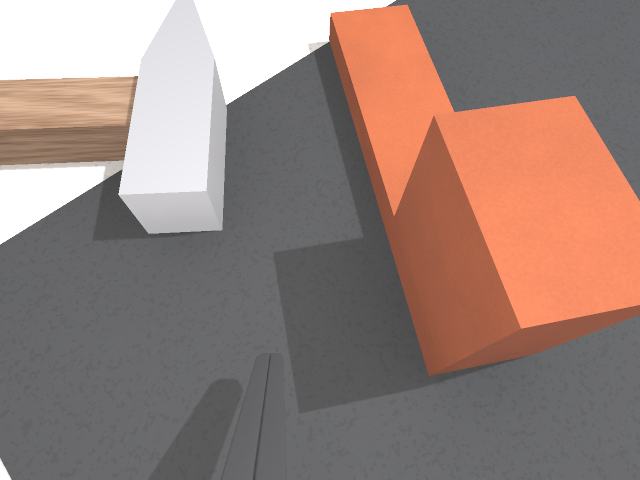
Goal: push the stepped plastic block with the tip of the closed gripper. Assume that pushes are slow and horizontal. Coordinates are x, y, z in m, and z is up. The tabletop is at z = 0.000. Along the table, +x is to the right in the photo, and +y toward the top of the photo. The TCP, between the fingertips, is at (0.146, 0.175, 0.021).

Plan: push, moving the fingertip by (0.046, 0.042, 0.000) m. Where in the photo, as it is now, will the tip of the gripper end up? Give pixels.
(423, 223)

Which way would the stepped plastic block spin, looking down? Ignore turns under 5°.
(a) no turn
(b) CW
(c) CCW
a

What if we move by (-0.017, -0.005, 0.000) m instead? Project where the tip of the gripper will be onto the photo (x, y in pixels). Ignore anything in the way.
(206, 376)
